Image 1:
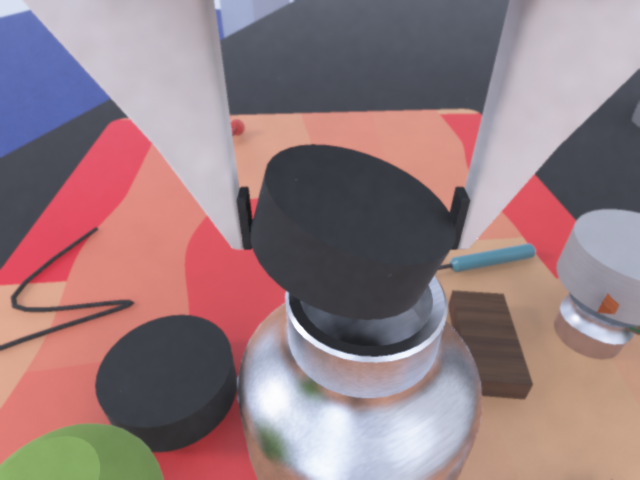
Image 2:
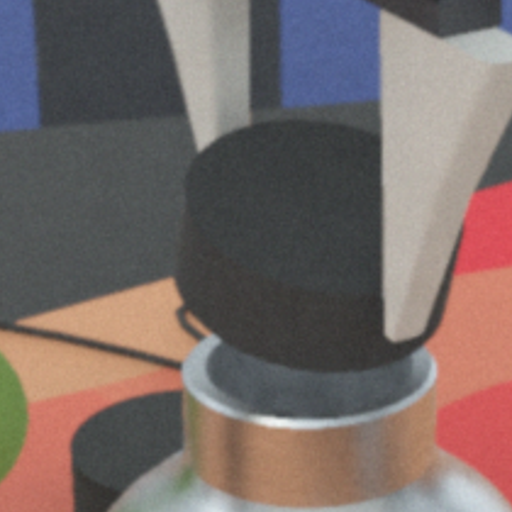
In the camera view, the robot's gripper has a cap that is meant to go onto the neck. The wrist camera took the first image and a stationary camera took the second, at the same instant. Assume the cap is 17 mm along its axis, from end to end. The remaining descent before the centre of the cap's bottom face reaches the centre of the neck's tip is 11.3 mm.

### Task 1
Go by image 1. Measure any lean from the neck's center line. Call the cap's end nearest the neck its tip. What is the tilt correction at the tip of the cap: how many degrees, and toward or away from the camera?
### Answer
3° away from the camera
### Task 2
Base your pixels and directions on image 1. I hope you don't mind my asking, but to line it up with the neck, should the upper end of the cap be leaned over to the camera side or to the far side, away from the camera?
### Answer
Camera side
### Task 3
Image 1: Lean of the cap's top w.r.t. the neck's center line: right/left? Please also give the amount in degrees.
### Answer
right, 17 degrees
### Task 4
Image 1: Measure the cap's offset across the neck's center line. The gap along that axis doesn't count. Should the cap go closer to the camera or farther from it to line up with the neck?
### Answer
Closer
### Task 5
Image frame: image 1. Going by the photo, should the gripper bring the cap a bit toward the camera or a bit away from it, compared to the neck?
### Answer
A bit toward the camera, 3.7 mm.
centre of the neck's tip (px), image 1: [365, 292]
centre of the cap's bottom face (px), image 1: [340, 249]
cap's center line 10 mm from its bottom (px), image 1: [352, 219]
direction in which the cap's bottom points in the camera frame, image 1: [-0.29, 0.75, 0.59]
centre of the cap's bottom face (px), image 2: [310, 283]
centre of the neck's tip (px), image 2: [309, 364]
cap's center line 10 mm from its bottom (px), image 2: [319, 236]
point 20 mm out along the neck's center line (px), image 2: [308, 255]
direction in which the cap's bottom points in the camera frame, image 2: [-0.19, 0.74, 0.64]
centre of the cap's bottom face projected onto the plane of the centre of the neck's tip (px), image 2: [310, 342]
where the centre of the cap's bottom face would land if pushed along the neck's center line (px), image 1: [338, 280]
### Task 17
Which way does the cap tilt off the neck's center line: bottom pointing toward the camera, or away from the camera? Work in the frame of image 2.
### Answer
away
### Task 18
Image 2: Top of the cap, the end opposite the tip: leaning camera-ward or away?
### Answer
Camera-ward
